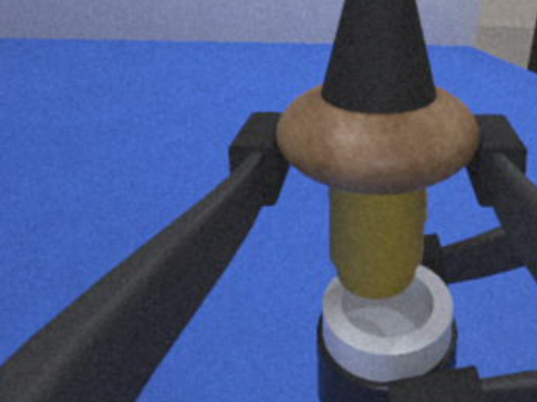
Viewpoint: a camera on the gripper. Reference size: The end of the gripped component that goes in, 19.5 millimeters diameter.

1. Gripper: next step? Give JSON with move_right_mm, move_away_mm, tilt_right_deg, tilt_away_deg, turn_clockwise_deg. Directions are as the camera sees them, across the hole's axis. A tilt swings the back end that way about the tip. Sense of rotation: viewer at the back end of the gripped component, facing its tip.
{"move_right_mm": 3.0, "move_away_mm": -4.0, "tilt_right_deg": 0, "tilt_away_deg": 0, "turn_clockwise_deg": 0}
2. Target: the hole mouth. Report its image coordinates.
[387, 300]
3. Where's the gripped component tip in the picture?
[375, 271]
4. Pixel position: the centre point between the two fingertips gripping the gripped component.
[378, 139]
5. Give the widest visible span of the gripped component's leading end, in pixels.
75 px
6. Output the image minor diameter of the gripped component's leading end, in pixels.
51 px
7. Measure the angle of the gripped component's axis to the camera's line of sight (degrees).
52°
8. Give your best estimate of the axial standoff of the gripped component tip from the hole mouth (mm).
4.7 mm
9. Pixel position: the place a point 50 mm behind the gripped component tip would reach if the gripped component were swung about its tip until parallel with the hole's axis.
[378, 76]
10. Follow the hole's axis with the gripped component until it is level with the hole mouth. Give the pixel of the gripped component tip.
[375, 288]
